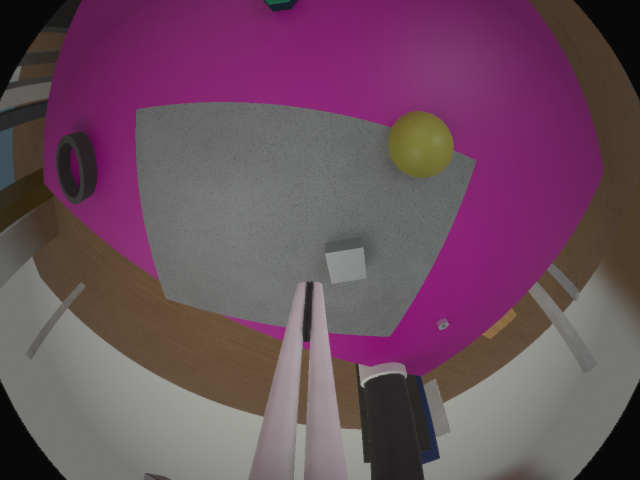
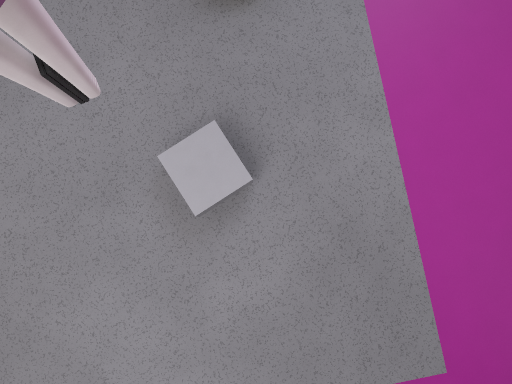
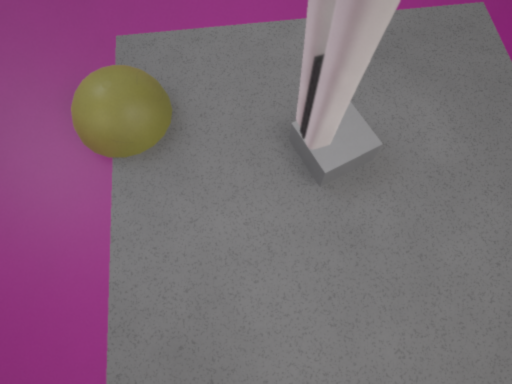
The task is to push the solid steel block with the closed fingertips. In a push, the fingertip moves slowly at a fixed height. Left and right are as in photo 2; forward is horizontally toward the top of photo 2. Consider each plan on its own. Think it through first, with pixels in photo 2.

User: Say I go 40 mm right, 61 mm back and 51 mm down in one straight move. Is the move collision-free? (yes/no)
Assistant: Path of the gripper's tip: (81, 92) to (199, 248)
Height above the table: 83 mm to 32 mm
Nothing is in the way.
Answer: yes

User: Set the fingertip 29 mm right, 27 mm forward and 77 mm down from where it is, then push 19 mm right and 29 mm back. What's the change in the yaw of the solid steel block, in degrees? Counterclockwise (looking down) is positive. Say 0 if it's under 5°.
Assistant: Center of mass: (206, 169)
Path: (187, 82) to (222, 135)
Looking along the push, its line passes 17 mm left of the center of mass.
Pushing on the left turns it clockwise.
Answer: -17

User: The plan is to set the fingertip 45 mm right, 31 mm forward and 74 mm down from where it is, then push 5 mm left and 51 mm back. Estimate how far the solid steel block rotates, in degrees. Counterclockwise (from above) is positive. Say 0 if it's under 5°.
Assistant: Center of mass: (206, 169)
Path: (216, 72) to (206, 167)
The line of the push goes through the center of mass.
The fingertip meets that side 36° from head-on, so it slides along it, and the force ends up left of the center of mass.
That turns it clockwise.
Answer: -11

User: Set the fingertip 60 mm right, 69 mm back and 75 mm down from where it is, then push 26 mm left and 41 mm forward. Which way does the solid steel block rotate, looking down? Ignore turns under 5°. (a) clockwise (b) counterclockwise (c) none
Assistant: Center of mass: (206, 169)
Path: (244, 262) to (193, 184)
Looking along the push, its line passes 10 mm left of the center of mass.
Pushing on the left turns it clockwise.
Answer: a

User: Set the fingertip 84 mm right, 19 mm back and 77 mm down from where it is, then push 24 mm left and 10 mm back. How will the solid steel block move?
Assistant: Center of mass: (206, 169)
Path: (289, 166) to (244, 186)
Looking along the push, its line passes 15 mm left of the center of mass.
Pushing on the left turns it clockwise.
Answer: It slides, and turns clockwise by about 20° (seen from above).
